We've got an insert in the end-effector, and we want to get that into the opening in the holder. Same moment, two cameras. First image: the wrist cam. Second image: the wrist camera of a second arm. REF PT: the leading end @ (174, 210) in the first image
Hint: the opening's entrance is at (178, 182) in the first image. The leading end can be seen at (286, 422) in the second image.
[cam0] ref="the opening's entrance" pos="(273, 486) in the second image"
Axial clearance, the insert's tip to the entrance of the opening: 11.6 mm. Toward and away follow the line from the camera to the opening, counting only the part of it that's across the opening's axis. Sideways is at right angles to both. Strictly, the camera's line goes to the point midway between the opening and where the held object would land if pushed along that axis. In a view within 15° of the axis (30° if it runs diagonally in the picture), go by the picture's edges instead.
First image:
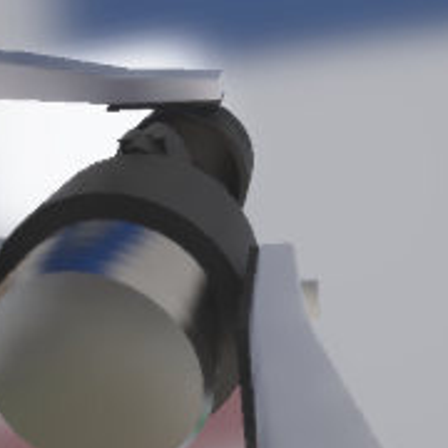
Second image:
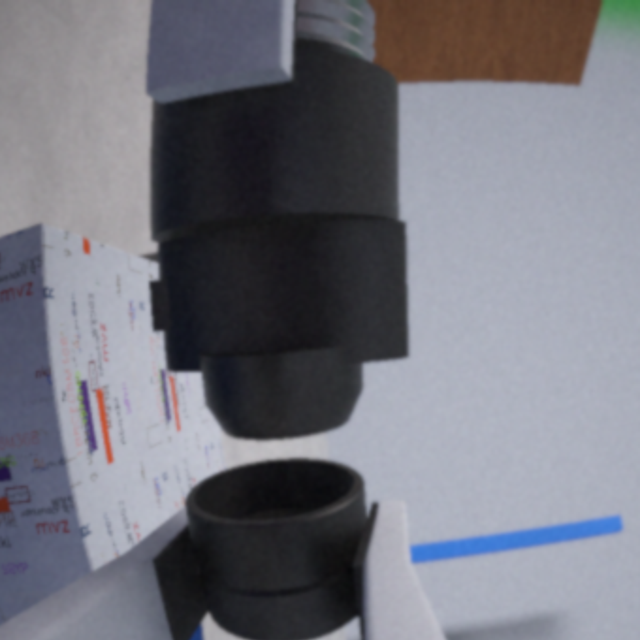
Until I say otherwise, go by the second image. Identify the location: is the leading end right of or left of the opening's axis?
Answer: Right

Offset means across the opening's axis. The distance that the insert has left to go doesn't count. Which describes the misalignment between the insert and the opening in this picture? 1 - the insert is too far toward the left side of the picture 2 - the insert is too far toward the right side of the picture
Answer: 2

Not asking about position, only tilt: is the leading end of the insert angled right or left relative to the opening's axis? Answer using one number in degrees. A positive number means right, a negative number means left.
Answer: 0
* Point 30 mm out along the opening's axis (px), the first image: (154, 222)
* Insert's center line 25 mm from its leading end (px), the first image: (154, 250)
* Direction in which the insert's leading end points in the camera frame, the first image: [-0.03, -0.25, 0.97]
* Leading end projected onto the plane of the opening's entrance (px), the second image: (292, 484)
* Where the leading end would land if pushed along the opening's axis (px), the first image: (182, 195)

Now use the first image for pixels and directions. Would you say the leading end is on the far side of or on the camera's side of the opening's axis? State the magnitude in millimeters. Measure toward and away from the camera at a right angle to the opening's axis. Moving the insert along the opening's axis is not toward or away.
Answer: 2 mm to the far side

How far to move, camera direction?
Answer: 2 mm toward the camera.
